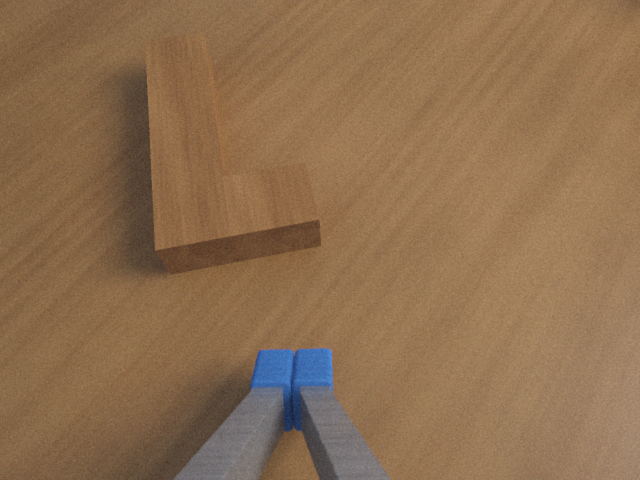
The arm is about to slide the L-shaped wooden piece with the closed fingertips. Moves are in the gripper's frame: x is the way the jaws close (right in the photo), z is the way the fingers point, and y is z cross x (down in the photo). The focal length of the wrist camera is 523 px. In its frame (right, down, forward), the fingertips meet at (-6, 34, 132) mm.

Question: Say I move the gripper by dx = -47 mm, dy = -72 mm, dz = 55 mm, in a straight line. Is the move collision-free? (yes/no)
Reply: no

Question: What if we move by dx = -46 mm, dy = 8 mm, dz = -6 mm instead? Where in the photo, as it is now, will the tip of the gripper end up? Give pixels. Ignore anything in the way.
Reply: (112, 416)
